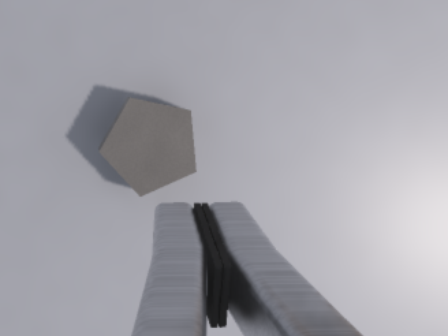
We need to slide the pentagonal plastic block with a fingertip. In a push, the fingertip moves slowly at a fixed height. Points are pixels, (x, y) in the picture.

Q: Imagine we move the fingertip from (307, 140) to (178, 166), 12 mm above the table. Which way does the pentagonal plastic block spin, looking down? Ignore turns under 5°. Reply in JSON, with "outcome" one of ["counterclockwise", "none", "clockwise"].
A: {"outcome": "clockwise"}
